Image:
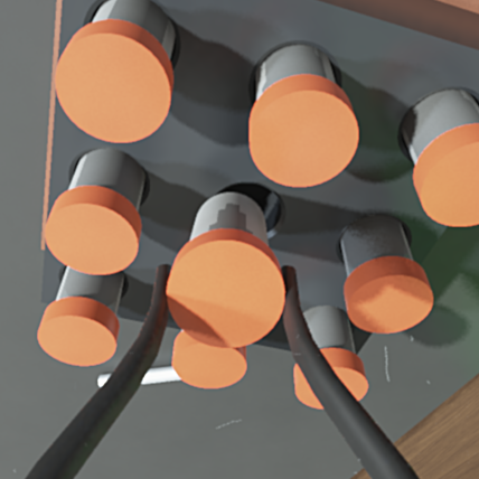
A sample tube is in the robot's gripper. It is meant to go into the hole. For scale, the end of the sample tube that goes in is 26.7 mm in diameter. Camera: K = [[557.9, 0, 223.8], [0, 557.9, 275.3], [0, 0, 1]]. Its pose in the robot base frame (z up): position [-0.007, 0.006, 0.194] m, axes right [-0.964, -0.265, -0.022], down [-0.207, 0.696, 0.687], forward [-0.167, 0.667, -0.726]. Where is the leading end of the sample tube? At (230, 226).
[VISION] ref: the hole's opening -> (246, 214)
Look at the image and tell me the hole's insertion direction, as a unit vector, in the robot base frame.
[0.00, 0.00, -1.00]
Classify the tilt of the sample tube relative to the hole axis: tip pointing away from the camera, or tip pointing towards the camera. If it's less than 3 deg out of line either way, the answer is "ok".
Away
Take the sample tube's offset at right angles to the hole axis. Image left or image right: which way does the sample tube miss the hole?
Image left
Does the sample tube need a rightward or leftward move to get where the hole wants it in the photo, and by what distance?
Rightward, 6 mm
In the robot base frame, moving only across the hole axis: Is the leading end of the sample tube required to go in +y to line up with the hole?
Yes
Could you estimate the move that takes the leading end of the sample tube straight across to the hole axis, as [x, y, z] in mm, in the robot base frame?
[-8.4, 5.8, 0.0]
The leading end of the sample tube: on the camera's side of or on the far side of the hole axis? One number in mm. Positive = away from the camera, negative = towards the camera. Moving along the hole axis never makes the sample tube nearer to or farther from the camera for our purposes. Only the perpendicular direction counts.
-8
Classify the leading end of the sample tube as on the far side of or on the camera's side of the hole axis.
Camera's side
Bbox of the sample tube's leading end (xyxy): [199, 195, 261, 255]
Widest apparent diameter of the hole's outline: 69 px
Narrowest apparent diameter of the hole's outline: 55 px
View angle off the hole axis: 37 deg
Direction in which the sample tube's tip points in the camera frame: [0.03, -0.37, 0.93]
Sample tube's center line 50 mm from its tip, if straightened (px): (228, 324)
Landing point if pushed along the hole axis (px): (231, 198)
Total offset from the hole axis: 10 mm
